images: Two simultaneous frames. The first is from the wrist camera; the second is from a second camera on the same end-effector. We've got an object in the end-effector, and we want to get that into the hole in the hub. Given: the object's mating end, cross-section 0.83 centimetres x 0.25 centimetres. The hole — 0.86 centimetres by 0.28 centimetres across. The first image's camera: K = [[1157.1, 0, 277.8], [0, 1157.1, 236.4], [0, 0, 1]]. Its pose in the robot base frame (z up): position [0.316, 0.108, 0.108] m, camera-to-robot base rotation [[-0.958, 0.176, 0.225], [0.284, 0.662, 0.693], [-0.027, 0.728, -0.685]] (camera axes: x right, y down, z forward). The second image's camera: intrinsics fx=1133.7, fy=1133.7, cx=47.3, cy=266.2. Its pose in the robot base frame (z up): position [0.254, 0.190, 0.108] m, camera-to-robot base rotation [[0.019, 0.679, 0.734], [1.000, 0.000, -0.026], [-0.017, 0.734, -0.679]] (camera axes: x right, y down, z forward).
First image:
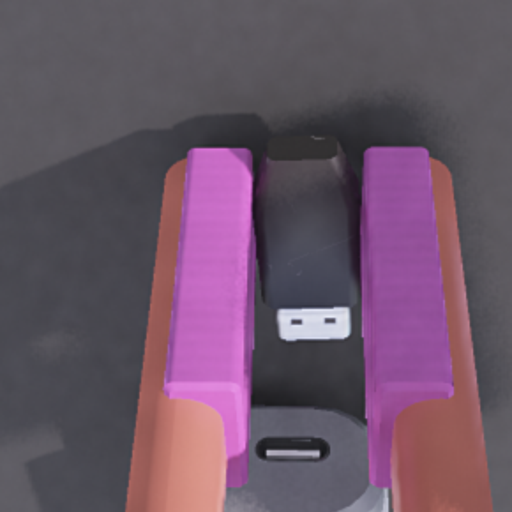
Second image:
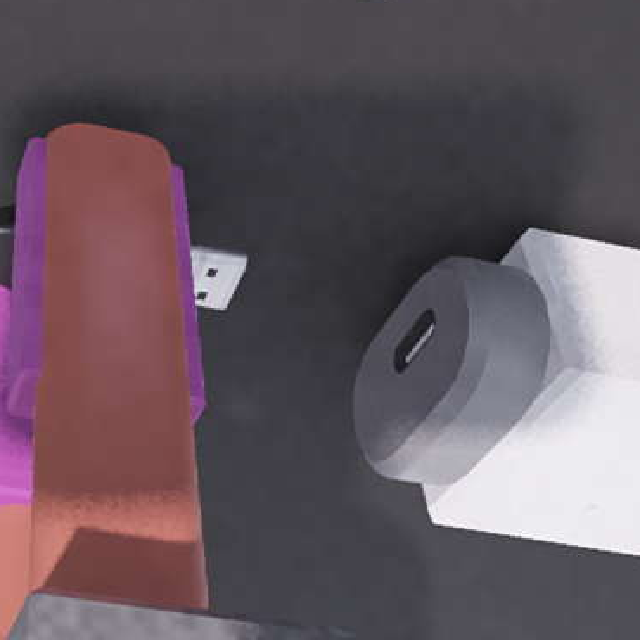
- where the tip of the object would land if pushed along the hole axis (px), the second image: (423, 315)
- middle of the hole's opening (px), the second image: (414, 341)
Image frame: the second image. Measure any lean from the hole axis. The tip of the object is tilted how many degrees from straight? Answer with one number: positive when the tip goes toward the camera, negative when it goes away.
+1.6°
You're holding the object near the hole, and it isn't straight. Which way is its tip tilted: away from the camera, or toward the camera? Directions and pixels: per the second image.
toward
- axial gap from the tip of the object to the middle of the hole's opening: 22 mm
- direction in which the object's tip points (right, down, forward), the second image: [0.98, 0.15, 0.14]
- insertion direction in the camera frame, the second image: [0.97, 0.18, 0.17]
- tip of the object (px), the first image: (314, 331)
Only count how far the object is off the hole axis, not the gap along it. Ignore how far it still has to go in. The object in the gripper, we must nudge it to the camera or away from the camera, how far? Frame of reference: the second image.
Away from the camera, 1 mm.
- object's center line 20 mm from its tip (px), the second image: (50, 252)
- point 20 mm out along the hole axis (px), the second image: (242, 309)
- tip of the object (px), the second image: (235, 280)
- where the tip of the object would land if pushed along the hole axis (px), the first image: (314, 439)
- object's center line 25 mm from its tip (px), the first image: (303, 169)
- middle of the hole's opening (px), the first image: (292, 449)
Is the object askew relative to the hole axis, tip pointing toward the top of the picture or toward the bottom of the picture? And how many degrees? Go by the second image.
up, 1.9°
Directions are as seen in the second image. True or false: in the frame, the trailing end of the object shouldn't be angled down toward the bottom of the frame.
True
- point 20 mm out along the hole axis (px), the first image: (290, 351)
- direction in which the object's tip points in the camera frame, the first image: [0.06, 0.68, 0.73]
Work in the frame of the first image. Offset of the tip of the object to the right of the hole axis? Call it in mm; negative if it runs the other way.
3
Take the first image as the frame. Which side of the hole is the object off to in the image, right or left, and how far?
Right, 3 mm
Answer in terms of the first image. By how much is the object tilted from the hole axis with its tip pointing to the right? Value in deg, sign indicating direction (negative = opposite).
2.5
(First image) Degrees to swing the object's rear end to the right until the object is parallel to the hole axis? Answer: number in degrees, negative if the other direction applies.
2.5
